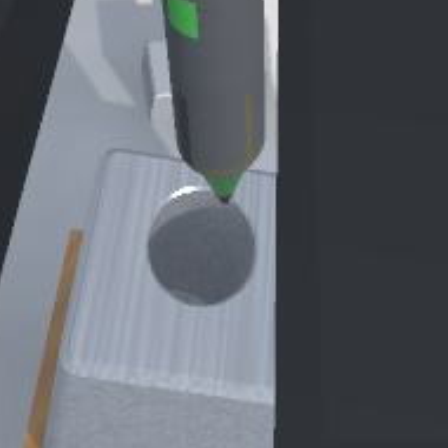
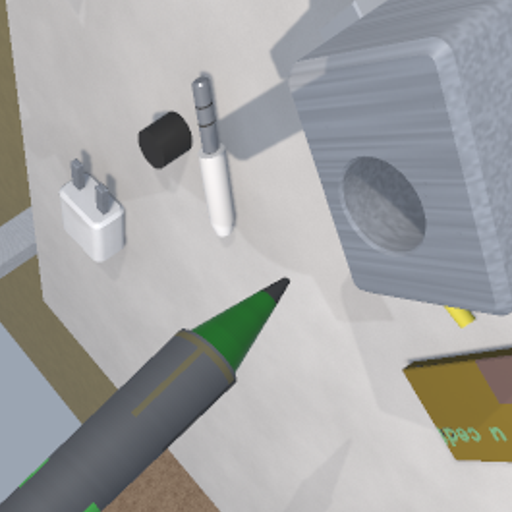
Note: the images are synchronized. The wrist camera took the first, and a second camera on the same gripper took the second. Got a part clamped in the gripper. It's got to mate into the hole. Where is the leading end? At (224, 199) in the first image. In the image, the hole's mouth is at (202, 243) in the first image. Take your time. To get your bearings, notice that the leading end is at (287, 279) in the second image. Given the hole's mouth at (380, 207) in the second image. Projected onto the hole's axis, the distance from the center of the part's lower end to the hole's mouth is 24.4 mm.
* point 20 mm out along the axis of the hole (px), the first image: (219, 185)
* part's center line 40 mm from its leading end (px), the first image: (216, 54)
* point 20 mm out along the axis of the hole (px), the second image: (292, 267)
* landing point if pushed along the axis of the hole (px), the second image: (397, 205)
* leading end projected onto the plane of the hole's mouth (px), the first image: (203, 271)
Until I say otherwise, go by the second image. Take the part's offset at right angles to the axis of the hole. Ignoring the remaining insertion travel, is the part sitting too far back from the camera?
No.
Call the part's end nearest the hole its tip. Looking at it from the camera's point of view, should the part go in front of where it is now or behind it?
behind
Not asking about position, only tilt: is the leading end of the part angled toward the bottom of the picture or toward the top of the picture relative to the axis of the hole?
up
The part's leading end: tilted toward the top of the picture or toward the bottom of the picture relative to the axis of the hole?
up
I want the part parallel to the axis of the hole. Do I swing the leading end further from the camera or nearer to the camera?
further
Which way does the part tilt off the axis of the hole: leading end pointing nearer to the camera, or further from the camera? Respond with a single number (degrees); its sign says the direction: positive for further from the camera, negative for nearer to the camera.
-4
